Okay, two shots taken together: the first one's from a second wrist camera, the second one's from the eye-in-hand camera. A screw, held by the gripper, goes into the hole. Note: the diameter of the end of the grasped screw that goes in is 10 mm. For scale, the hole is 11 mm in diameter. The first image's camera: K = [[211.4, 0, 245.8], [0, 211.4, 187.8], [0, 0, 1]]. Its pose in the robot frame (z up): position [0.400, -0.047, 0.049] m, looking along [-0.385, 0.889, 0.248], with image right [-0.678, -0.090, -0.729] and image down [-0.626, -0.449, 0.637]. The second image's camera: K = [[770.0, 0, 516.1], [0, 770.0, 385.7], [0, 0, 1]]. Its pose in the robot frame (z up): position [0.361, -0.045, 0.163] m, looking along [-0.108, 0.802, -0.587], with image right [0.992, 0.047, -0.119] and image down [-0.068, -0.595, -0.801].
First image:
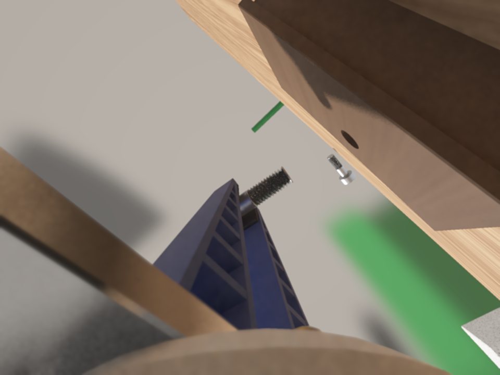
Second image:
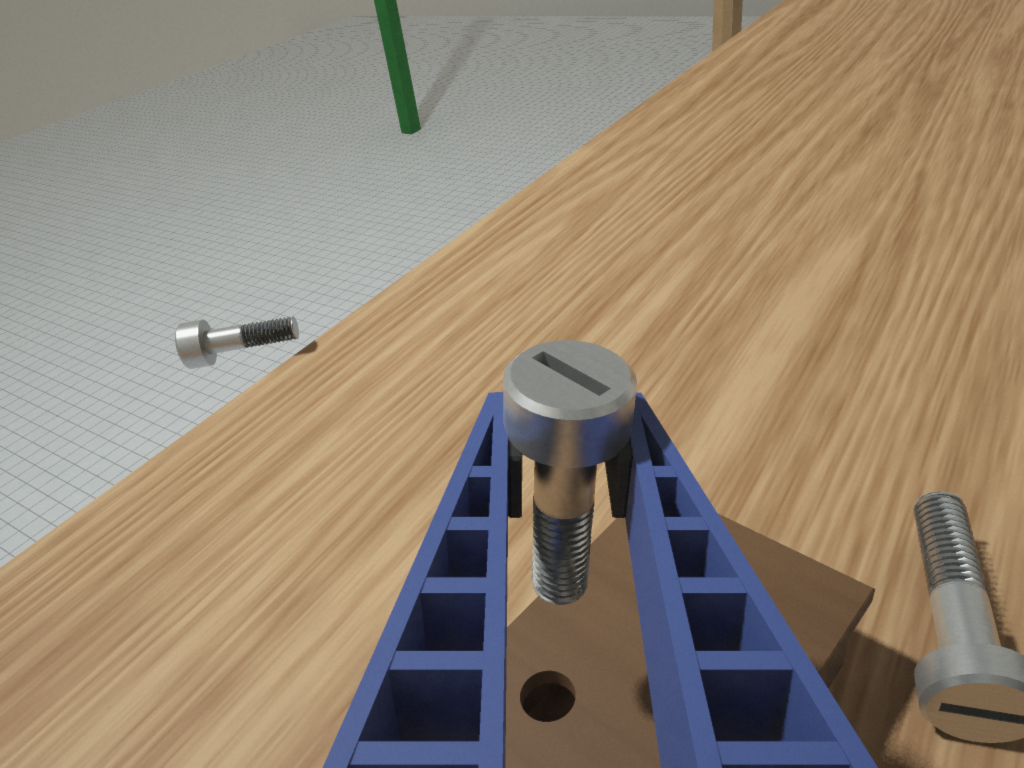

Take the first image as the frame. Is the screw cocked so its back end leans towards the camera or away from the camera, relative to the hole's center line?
towards

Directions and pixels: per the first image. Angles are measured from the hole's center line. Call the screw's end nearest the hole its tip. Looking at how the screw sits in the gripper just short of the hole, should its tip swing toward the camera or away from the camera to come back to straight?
Its tip should swing 3° toward the camera.

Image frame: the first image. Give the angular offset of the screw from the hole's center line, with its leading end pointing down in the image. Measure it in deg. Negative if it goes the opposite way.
+6

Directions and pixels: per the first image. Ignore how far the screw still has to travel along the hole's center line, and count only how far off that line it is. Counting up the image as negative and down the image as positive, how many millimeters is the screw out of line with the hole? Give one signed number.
-6 mm
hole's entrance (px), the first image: (349, 139)
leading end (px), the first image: (287, 174)
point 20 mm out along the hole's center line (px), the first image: (312, 169)
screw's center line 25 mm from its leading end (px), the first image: (245, 202)
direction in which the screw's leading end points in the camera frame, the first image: [0.81, -0.56, -0.21]
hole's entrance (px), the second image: (547, 695)
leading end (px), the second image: (559, 583)
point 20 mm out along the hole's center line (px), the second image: (537, 633)
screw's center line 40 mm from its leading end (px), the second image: (568, 403)
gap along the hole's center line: 30 mm
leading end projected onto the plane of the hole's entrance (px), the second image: (572, 681)
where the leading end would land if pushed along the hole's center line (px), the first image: (340, 129)

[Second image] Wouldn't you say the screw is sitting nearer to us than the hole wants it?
No

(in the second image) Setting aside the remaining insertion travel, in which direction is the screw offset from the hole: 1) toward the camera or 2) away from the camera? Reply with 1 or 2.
2
